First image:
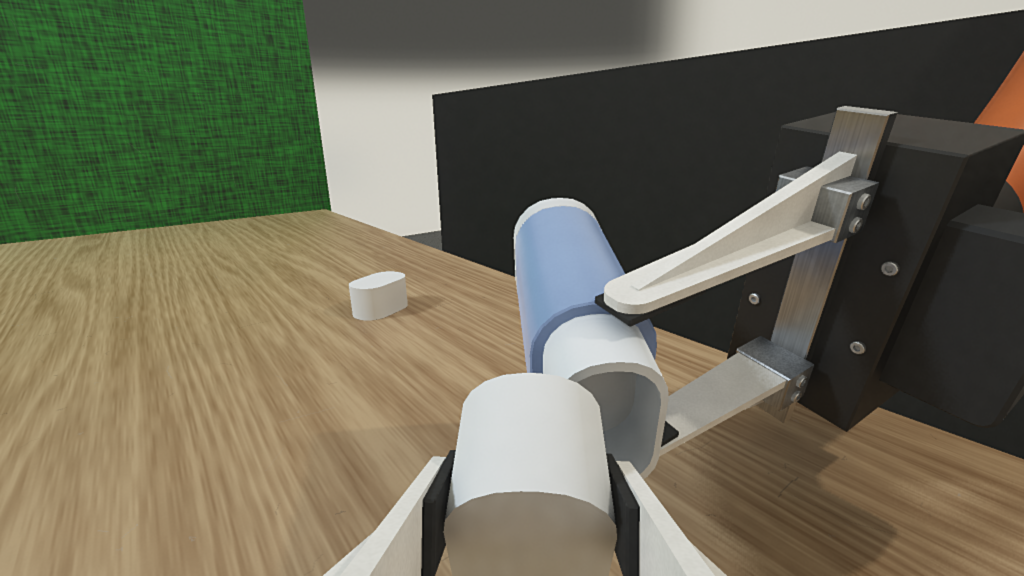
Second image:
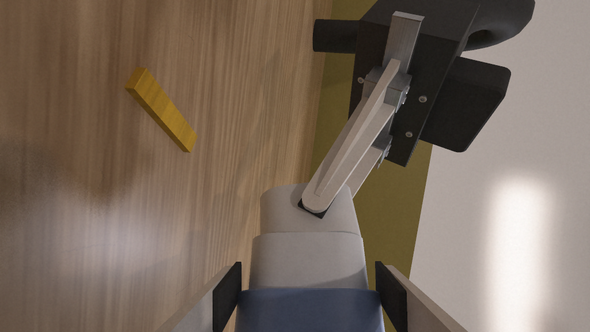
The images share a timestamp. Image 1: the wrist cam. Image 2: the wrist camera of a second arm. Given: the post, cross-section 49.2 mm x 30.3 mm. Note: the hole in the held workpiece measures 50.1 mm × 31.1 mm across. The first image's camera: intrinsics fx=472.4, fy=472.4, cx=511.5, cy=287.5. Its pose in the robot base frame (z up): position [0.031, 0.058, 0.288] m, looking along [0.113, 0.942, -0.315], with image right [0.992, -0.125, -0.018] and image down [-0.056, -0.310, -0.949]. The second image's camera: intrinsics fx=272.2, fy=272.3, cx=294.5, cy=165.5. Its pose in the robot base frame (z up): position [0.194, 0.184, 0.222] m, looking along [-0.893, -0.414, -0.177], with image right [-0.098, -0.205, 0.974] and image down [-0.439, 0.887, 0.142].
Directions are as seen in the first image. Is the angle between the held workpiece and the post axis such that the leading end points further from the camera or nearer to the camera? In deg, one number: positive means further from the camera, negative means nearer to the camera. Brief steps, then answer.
If it were straight, the held workpiece would be seen about 49° from end-on
It's seen about 54° from end-on
Its back end leans 54 - 49 = 5° further from the camera, so its leading end points nearer to the camera
=> -5
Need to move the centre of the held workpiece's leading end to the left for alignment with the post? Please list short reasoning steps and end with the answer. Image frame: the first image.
Leading end at [530, 444], post at [607, 433]
Gap along the axis ≈ 3.3 mm
Pushed straight on, it lands at [529, 434]
Its miss has a component of 77.0 px to the left
Scale that way ≈ 3.75 px/mm
Offset = 77.0 / 3.75 = 20.5 mm
=> no
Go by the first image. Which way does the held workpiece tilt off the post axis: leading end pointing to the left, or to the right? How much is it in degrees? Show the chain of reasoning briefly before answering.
Leading end at [530, 444]
20 mm back along its center line: [529, 519]
If it were straight, that would be at [538, 514]
The difference has a component of 9.6 px to the left
At about 4.44 px/mm, that's 9.6 / 4.44 = 2.2 mm
Its back end leans asin(2.2 / 20) = 6° that way, so its leading end points to the right
=> right, 6°
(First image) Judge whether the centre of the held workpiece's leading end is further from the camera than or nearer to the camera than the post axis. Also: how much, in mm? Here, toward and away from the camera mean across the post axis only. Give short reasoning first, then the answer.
The first image: leading end at [530, 444], post at [607, 433]
The second image: leading end at [311, 246], post at [307, 242]
Let g be the gap along the axis, d the offset away from the first image's camera, and s the offset to the right in the first image
s ≈ -20.5 mm
In the first image it looks -2.2 mm out along the axis: 0.76 g + 0.65 d + 0.07 s = -2.2
In the second image it looks 2.0 mm across the axis (right is positive): -0.99 d + 0.15 s = 2.0
Solving: g = 3.4 mm, d = -5.1 mm
=> nearer, 5.1 mm
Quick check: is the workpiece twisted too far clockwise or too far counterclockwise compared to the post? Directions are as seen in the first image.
clockwise
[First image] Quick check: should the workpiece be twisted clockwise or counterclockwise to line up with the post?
counterclockwise
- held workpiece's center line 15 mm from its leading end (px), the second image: [307, 220]
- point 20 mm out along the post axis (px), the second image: [306, 201]
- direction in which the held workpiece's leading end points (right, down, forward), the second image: [0.08, 0.80, -0.59]
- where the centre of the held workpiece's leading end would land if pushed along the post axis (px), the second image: [311, 252]
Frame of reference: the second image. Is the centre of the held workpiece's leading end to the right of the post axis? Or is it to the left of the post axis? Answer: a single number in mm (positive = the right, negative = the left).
+1.8
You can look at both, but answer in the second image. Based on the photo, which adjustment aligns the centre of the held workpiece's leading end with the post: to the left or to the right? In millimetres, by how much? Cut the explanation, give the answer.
left, 1.8 mm
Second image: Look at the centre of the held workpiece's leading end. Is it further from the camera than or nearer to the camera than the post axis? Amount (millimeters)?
further, 21.1 mm
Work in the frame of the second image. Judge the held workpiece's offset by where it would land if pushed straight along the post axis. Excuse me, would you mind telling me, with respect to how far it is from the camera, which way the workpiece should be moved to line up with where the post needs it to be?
Nearer the camera
